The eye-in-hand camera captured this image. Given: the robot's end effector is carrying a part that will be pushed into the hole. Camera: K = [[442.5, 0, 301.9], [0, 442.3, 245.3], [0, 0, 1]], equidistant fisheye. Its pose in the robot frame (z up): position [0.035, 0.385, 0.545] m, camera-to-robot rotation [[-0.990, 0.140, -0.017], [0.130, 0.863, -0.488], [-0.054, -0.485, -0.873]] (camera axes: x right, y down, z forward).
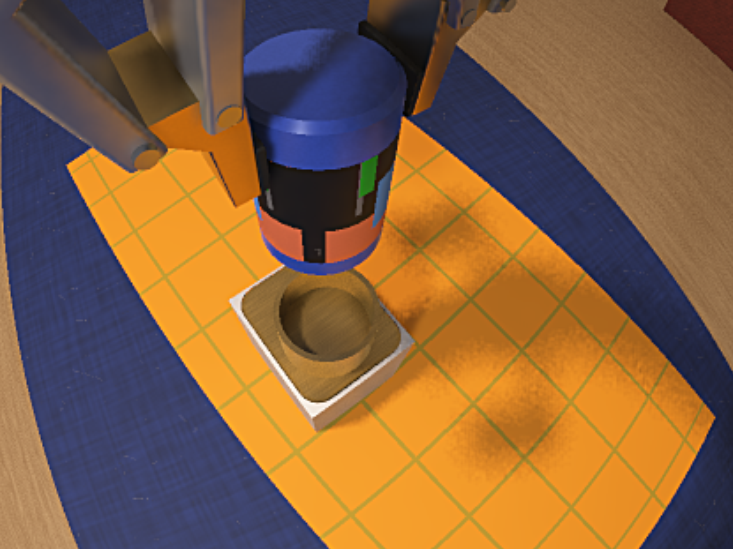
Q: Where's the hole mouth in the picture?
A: x=326, y=309

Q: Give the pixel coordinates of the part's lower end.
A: x=321, y=224

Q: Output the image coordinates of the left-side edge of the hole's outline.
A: x=279, y=310

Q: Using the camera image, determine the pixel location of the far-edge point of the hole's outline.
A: x=325, y=267

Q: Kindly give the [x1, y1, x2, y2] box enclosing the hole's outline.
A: [279, 267, 374, 356]

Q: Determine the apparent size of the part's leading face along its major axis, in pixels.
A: 109

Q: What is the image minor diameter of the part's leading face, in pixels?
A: 90

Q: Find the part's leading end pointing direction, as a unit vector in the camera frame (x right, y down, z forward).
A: [0.04, 0.53, 0.85]

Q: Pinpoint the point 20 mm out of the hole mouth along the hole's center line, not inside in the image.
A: x=326, y=293

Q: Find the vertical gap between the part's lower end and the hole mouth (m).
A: 0.0675

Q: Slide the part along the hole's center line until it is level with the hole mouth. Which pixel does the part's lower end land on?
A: x=323, y=299

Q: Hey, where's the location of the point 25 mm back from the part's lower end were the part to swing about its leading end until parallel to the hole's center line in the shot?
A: x=319, y=179

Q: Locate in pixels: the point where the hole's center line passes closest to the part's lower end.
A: x=325, y=237

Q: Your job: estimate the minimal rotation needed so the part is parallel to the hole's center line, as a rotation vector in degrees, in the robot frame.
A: [-3, 1, 0]

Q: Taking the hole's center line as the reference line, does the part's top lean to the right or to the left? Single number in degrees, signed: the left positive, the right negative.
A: -1

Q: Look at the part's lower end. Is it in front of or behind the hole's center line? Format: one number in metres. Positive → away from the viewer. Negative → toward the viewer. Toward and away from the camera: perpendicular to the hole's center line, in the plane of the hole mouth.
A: 0.0053

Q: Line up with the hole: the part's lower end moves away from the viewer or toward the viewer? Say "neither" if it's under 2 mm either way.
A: Toward

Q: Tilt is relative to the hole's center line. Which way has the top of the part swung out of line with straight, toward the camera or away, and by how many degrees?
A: Away from the camera, 3°

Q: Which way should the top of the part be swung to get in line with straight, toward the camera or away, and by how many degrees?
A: Toward the camera, 3°

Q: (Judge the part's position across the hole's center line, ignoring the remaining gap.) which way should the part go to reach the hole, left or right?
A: right

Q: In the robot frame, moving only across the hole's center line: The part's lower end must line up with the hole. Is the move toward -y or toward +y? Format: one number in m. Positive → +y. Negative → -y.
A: 0.0054
